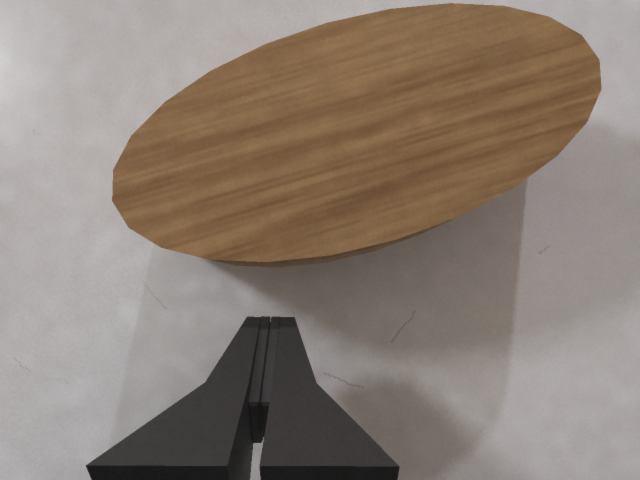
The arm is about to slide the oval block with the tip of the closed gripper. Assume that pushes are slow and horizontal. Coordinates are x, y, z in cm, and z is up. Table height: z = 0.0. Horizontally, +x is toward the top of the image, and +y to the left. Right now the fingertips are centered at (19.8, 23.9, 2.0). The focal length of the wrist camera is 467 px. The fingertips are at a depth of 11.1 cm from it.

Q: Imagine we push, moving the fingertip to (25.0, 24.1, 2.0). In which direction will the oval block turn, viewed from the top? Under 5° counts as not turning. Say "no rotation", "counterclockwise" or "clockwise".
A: clockwise

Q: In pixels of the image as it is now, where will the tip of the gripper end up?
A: (265, 123)

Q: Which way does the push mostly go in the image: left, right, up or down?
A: up

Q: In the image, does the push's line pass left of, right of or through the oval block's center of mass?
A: Left of it

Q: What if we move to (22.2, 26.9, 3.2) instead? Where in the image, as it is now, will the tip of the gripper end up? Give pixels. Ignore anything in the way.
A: (129, 228)

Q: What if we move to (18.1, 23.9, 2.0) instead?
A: (271, 407)

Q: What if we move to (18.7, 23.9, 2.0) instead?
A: (271, 384)

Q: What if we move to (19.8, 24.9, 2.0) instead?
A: (229, 334)

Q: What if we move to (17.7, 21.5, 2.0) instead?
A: (373, 424)
